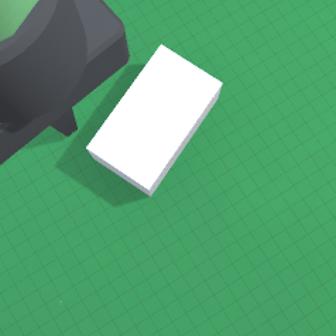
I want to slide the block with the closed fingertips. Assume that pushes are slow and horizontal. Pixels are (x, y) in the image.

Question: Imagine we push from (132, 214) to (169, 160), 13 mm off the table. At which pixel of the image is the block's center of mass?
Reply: (155, 122)

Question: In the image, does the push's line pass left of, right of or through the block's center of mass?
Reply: Right of it

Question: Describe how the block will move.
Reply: It slides, and turns counterclockwise by about 20° (seen from above).
